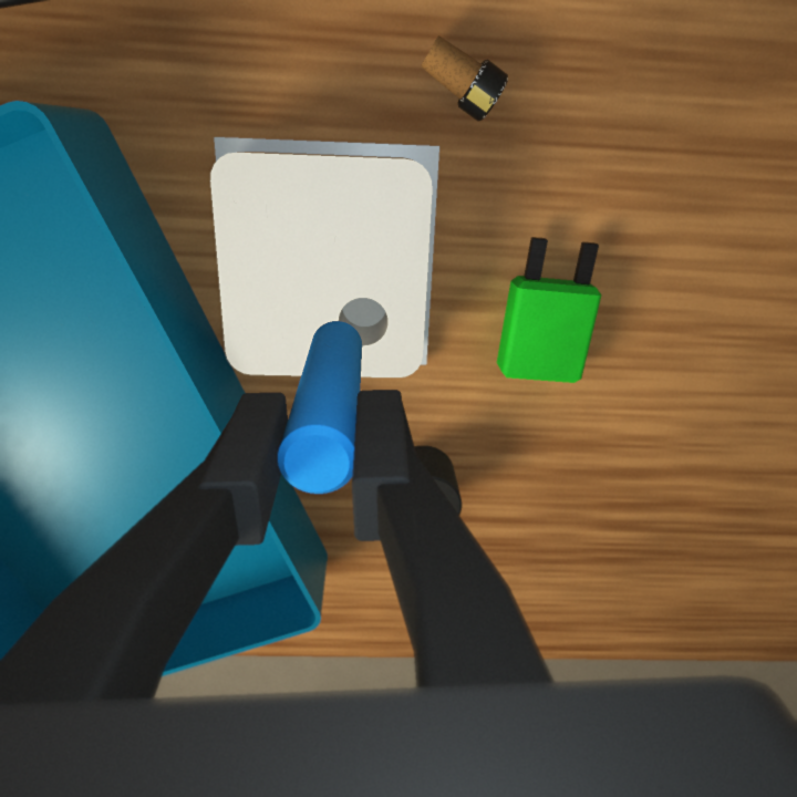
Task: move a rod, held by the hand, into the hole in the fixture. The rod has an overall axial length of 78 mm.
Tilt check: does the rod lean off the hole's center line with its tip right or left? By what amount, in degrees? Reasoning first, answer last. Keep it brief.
Tip at [337, 343]
50 mm back along its center line: [326, 407]
If it were straight, that would be at [325, 406]
The difference has a component of 0.9 px right
At about 4.02 px/mm, that's 0.9 / 4.02 = 0.2 mm
Its tail end leans asin(0.2 / 50) = 0° that way
=> 0 degrees
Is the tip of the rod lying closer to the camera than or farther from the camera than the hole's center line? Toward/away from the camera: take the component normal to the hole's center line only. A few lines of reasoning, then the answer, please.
Tip at [337, 343], hole at [363, 322]
Gap along the axis ≈ 38.5 mm
Pushed straight in, it lands at [343, 312]
Its miss has a component of 6.6 px closer to the camera
Scale that way ≈ 2.48 px/mm
Offset = 6.6 / 2.48 = 2.7 mm
=> Closer
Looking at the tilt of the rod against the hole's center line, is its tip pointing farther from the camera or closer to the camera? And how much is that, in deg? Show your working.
If it were straight, the rod would be seen about 19° from end-on
It's seen about 19° from end-on
Its tail end leans 19 - 19 = 0°
=> 0 degrees
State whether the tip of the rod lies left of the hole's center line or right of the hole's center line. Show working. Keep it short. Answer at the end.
Tip at [337, 343], hole at [363, 322]
Gap along the axis ≈ 38.5 mm
Pushed straight in, it lands at [343, 312]
Its miss has a component of 21.1 px left
Scale that way ≈ 2.57 px/mm
Offset = 21.1 / 2.57 = 8.2 mm
=> Left
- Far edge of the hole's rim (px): [360, 345]
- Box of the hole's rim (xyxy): [338, 297, 387, 345]
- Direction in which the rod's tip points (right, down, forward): [-0.04, -0.40, 0.91]
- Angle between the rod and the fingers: 2 degrees
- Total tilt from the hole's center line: 0 degrees
